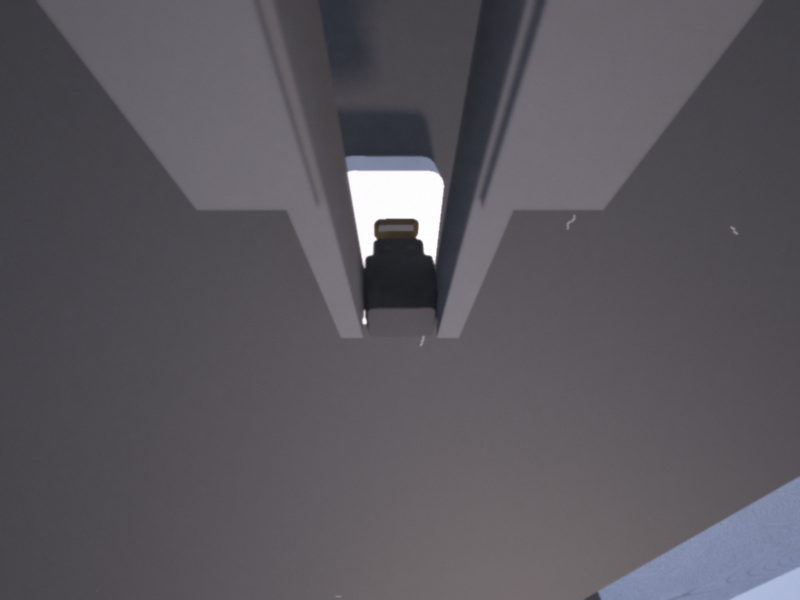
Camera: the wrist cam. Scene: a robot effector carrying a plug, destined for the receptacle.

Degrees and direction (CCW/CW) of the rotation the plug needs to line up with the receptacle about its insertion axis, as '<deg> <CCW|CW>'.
3 CW
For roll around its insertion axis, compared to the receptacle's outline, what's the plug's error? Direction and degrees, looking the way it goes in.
Counterclockwise 3°
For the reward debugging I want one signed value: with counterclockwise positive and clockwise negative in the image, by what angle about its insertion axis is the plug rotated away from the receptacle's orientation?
3°
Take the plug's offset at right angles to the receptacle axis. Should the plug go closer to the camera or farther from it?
Farther
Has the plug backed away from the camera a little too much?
No
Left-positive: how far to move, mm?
-0.9 mm
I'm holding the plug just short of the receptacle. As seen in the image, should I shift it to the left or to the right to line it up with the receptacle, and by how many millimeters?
To the right, 0.9 mm
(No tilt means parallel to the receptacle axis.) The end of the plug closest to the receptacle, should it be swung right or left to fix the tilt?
It should be swung left.
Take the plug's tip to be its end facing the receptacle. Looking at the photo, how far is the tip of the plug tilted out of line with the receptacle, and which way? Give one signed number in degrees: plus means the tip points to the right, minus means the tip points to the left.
6°
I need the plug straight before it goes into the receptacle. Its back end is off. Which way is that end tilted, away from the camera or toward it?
Away from the camera.
